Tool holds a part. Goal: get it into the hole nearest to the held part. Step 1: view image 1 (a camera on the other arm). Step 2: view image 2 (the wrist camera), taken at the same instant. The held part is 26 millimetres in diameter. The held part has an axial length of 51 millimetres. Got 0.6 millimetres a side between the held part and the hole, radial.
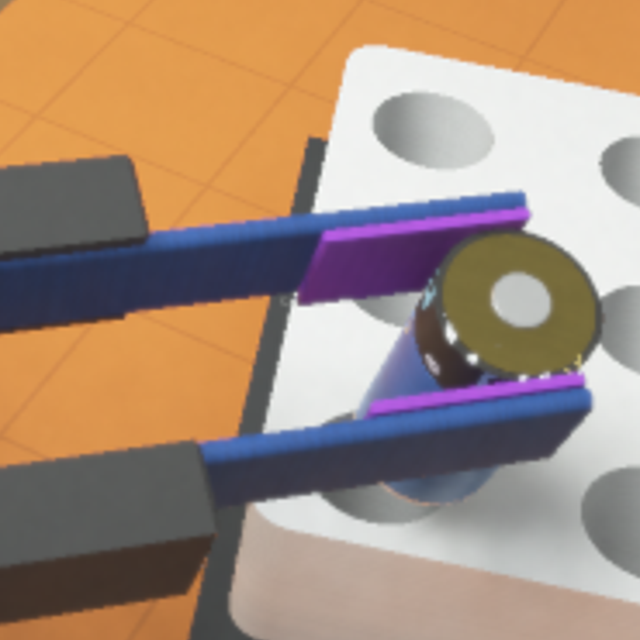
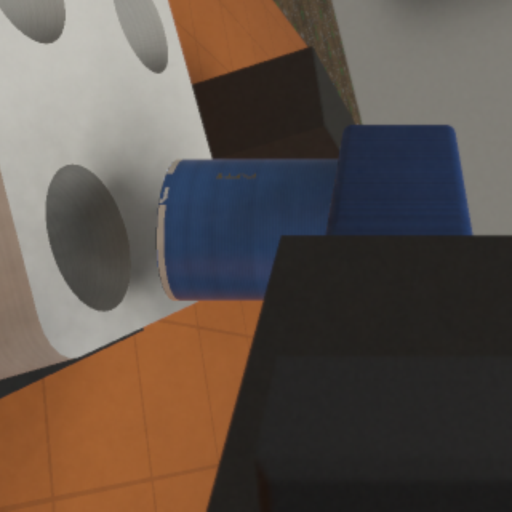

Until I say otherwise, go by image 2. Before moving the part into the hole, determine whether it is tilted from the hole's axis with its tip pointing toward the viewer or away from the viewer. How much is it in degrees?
toward, 6 degrees
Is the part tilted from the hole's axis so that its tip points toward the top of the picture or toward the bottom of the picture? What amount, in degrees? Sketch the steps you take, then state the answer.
Tip at (175, 228)
20 mm back along its center line: (283, 228)
If it were straight, that would be at (276, 198)
The difference has a component of 31.5 px toward the bottom of the picture
At about 5.43 px/mm, that's 31.5 / 5.43 = 5.8 mm
Its rear end leans asin(5.8 / 20) = 17° that way, so its tip points toward the top of the picture
=> up, 17 degrees
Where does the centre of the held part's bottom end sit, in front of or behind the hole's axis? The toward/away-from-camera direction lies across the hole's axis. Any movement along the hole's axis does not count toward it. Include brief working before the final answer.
Image 2: tip at (175, 228), hole at (91, 236)
Image 1: tip at (425, 437), hole at (378, 466)
Let g be the gap along the axis, d the offset away from image 2's camera, and s the offset downward in image 2
s ≈ 3.1 mm
In image 2 it looks 14.3 mm out along the axis: 0.88 g + 0.47 d - 0.01 s = 14.3
In image 1 it looks 6.5 mm across the axis (right is positive): 0.99 d + 0.12 s = 6.5
Solving: g = 13.0 mm, d = 6.2 mm
=> behind
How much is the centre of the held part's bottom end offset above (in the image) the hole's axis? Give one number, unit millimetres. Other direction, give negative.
-3.1
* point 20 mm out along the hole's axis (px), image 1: (399, 390)
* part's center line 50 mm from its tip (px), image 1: (519, 303)
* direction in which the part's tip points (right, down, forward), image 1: [-0.16, 0.40, 0.90]
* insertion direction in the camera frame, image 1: [-0.10, 0.67, 0.74]
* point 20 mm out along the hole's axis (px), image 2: (194, 205)
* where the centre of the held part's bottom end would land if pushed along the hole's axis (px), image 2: (112, 248)
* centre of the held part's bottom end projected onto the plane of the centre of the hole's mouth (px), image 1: (411, 484)
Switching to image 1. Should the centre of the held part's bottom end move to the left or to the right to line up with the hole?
left
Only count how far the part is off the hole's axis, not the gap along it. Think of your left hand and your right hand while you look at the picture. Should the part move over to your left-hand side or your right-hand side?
It should move over to the left-hand side.
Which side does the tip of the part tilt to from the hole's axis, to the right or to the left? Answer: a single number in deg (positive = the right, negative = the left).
-8
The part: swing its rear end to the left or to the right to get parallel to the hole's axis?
left
